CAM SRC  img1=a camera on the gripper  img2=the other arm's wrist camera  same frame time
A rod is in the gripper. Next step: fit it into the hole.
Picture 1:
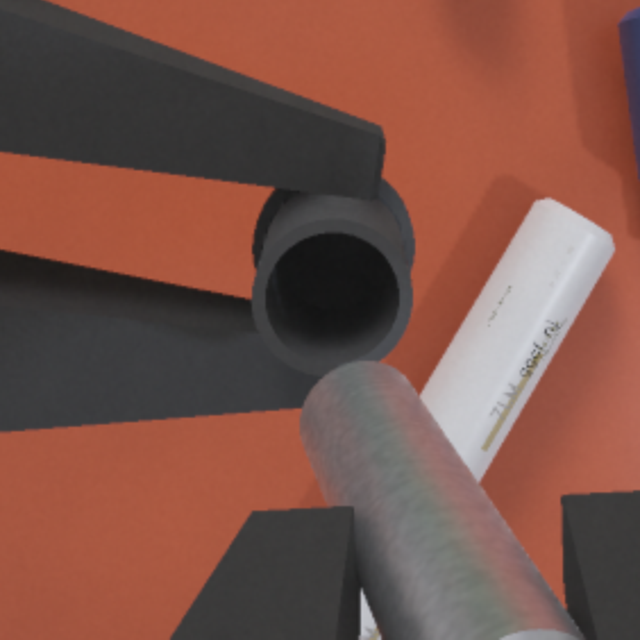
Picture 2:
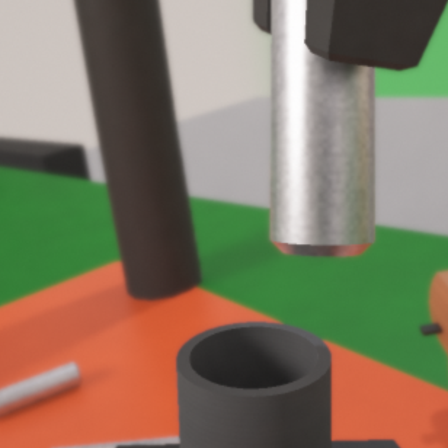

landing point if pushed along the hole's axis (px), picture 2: [322, 338]
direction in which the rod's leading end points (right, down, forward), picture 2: [-0.01, 1.00, -0.04]
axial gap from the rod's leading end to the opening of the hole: 0.009 m
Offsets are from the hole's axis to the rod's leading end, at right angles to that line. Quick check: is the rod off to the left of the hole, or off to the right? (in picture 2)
It's off to the right.
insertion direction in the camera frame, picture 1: [-0.07, -0.08, 0.99]
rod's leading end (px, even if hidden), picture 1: [356, 412]
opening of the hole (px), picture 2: [253, 355]
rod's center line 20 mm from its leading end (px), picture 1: [424, 539]
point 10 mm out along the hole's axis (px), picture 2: [251, 256]
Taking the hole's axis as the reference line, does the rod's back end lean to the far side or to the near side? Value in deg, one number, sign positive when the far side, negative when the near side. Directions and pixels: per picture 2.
13
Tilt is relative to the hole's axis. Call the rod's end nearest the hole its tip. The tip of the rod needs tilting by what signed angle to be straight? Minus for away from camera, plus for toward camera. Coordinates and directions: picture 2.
-13°
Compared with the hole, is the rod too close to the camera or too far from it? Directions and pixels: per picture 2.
Too far
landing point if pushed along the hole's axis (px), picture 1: [355, 375]
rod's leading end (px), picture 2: [321, 252]
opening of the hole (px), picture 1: [332, 298]
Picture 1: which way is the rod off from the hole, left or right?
right
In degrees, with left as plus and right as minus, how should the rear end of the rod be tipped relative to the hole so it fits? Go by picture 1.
+13°
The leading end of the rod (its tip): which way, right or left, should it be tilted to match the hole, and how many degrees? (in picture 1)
Right, 13°
